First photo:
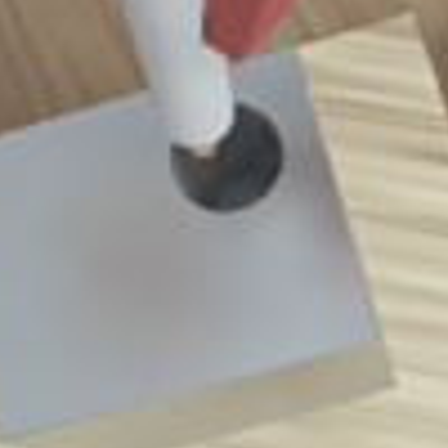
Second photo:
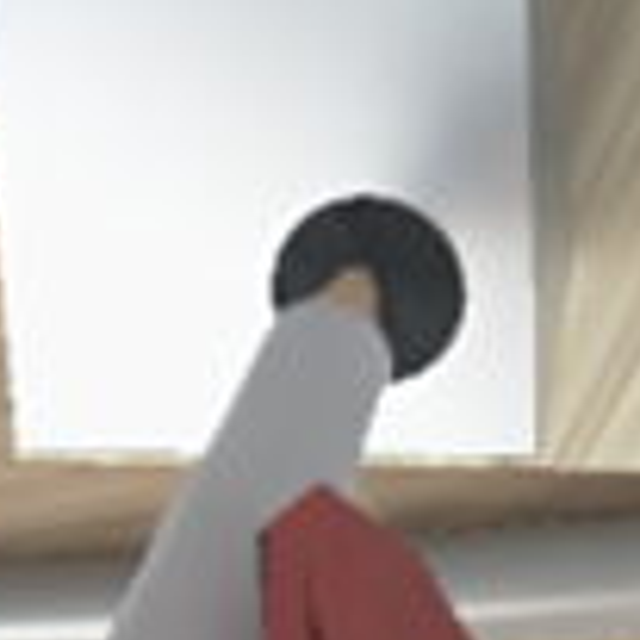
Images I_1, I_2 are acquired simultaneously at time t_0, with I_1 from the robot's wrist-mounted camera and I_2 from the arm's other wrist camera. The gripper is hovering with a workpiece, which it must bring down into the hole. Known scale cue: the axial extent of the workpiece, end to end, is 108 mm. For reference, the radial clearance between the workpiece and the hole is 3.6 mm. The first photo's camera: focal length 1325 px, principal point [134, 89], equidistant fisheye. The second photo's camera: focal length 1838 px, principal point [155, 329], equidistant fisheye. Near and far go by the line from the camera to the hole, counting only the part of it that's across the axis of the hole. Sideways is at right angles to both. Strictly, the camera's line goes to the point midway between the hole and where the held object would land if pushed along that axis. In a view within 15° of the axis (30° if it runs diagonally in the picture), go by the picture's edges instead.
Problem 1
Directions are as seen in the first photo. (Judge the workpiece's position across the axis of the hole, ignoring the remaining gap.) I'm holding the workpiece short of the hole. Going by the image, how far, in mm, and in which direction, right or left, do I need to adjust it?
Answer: 2.7 mm, right

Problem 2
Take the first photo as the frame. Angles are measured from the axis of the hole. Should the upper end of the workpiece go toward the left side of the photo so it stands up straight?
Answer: Yes

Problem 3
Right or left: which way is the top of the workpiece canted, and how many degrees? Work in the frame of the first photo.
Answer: Right, 6 degrees

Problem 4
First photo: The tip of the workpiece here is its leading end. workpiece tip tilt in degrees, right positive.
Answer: -6
